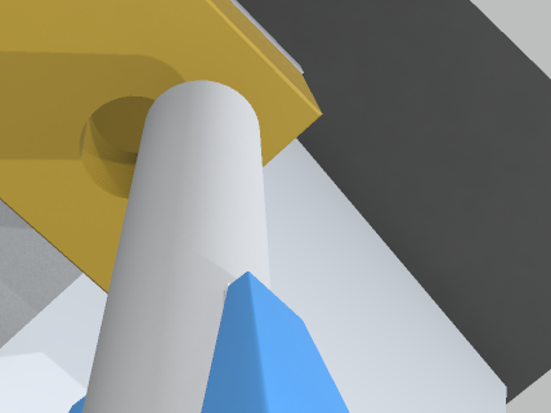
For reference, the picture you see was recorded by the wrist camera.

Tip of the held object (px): [201, 133]
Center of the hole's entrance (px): [134, 148]
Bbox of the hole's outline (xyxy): [79, 96, 189, 198]
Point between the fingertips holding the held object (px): [184, 358]
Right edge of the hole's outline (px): [189, 148]
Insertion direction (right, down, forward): [-0.03, -0.24, 0.97]
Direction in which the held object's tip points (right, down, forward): [0.03, -0.34, 0.94]
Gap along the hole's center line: 12 mm
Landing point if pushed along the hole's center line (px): [199, 114]
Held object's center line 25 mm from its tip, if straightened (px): [206, 182]

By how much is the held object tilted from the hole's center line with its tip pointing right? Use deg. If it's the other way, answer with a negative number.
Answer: 4

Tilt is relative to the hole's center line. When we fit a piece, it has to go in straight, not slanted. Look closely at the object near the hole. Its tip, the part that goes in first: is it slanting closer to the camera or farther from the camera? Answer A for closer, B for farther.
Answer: A

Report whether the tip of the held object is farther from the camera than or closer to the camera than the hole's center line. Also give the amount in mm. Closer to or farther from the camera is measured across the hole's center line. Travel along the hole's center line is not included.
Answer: 8 mm closer

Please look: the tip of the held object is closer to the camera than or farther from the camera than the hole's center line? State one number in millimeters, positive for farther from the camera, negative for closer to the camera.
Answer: -8

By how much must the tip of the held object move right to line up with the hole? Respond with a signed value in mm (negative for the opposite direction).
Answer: -15
